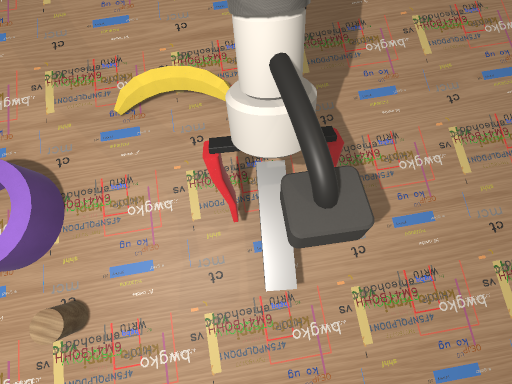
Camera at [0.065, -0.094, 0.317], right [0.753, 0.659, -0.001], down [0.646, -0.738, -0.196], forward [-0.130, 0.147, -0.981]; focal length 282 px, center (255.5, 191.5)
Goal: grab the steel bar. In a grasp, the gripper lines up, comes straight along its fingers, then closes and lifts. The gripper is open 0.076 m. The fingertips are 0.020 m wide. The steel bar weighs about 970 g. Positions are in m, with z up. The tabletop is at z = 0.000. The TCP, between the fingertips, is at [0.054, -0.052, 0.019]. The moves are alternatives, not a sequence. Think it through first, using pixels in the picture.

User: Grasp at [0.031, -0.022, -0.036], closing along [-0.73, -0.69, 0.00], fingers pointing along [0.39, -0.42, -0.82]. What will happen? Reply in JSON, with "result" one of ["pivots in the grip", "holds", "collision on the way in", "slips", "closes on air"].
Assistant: Open fingertips: [243, 188] and [302, 186]
Their height above the table: -0.036 m
Way in: a finger hits the table at [240, 151].
Answer: {"result": "collision on the way in"}

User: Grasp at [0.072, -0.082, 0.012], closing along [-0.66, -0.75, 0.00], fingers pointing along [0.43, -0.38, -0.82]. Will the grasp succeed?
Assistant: Open fingertips: [232, 248] and [303, 239]
Their height above the table: 0.012 m
Way in: clear.
The fingers overlap it by 0.032 m from their tips.
Width at the pads: 0.031 m
Once gripped, the pads press on it head-on.
Weight: about 970 g
Center of mass: [274, 224]
The pads can hold that.
Answer: Yes
